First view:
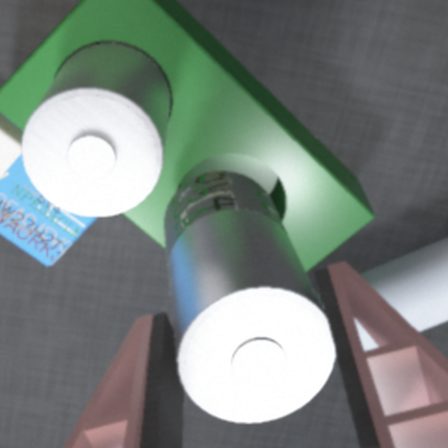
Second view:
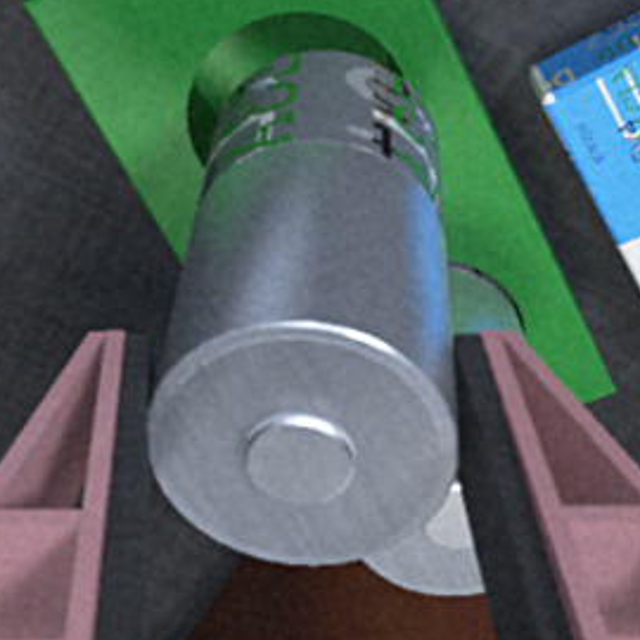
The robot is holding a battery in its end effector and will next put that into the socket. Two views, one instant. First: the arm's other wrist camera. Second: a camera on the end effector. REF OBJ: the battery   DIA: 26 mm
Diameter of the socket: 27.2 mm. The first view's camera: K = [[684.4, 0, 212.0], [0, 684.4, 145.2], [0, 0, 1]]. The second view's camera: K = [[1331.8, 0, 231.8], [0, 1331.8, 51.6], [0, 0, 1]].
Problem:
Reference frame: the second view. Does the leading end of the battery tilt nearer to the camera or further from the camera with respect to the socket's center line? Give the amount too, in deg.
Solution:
Nearer, 1°
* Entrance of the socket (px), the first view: (230, 204)

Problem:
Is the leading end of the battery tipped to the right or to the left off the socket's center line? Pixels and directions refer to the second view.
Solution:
Right

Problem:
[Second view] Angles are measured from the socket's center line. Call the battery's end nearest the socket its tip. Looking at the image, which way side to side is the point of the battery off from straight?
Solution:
Right
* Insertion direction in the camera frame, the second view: [-0.01, -0.40, 0.92]
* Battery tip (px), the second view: (325, 149)
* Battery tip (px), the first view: (219, 222)
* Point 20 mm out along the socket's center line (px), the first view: (234, 250)
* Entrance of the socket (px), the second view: (298, 115)
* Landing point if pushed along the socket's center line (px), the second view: (320, 119)
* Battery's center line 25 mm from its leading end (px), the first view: (235, 278)

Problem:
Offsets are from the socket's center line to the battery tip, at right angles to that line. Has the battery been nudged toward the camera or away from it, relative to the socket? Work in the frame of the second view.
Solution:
Away from it

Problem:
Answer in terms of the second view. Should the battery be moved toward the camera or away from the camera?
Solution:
toward the camera
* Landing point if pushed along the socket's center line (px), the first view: (219, 206)

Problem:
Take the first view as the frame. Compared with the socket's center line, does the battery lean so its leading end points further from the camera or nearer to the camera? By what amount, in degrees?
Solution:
Further, 4°

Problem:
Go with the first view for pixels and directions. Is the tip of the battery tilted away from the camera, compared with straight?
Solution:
Yes

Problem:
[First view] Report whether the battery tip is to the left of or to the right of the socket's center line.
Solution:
Left

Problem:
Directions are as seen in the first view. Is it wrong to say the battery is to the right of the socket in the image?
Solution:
Yes
